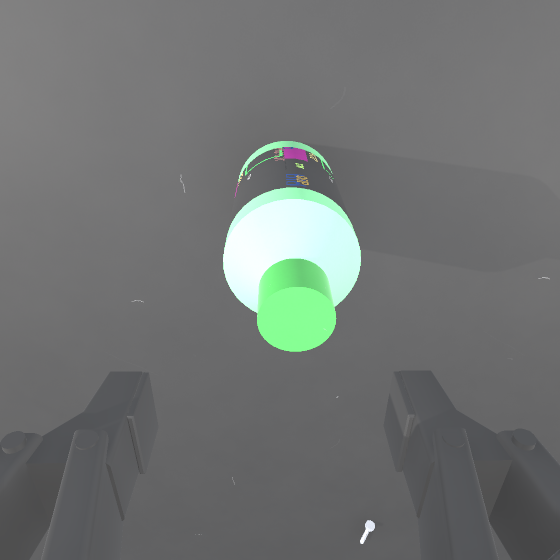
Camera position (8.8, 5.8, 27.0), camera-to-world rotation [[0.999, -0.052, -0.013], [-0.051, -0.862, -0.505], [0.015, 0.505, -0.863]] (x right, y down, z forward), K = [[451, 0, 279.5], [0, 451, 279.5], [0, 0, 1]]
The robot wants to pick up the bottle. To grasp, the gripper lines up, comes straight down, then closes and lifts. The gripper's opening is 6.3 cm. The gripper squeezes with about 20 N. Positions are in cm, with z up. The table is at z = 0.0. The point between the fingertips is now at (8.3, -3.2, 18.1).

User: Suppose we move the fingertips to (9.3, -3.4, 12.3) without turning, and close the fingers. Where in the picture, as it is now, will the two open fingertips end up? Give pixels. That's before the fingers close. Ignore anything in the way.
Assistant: (216, 292) and (380, 292)

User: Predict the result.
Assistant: It's held firmly, and lifts cleanly.

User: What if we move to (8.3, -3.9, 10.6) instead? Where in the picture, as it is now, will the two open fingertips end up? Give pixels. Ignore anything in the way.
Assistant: (197, 283) and (347, 283)

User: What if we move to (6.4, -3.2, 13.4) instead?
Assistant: (133, 306) and (308, 306)

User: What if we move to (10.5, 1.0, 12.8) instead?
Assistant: (234, 182) and (428, 183)

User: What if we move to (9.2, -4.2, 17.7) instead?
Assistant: (198, 415) and (415, 414)

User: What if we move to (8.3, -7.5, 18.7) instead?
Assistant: (177, 518) and (382, 516)

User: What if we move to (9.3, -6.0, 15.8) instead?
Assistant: (214, 410) and (397, 410)

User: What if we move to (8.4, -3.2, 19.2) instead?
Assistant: (150, 434) and (404, 432)
